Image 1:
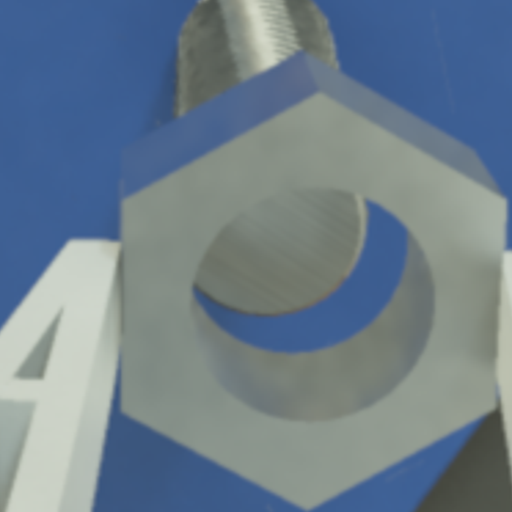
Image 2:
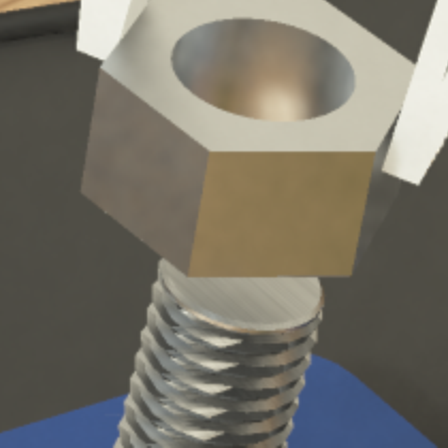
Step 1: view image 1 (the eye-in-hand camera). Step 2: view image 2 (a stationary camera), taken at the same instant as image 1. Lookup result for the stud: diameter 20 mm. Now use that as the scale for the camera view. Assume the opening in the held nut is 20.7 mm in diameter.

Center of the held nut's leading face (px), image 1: (295, 246)
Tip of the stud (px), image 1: (267, 226)
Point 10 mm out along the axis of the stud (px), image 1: (269, 263)
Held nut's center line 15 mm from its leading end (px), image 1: (311, 298)
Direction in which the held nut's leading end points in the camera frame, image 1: [-0.10, -0.25, 0.96]
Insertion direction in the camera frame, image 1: [-0.05, -0.30, 0.95]
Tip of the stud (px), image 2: (244, 277)
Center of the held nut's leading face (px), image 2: (241, 194)
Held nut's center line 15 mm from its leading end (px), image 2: (260, 83)
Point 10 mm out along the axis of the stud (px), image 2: (262, 205)
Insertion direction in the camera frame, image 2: [-0.24, 0.87, 0.42]
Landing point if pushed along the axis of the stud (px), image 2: (219, 281)
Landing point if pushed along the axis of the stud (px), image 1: (291, 203)
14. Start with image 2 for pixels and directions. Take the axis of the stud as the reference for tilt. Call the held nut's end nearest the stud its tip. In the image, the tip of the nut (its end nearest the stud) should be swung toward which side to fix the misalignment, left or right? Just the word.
left
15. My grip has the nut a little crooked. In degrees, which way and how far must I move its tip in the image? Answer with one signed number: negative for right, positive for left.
3°
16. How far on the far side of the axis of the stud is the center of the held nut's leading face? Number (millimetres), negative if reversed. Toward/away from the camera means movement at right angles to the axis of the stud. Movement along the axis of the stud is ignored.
-2.0
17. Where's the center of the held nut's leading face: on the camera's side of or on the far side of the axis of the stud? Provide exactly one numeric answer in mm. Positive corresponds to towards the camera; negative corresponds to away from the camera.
2.0
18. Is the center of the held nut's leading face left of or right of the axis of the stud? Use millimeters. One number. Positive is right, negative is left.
-2.7
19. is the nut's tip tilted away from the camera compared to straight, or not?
yes
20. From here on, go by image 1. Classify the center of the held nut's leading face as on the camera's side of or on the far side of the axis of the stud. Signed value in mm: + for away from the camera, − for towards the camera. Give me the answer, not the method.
-2.2
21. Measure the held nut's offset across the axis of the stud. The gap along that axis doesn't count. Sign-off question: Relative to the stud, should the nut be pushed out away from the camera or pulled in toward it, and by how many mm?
Out away from the camera, 2.2 mm
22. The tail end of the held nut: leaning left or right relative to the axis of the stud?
Right
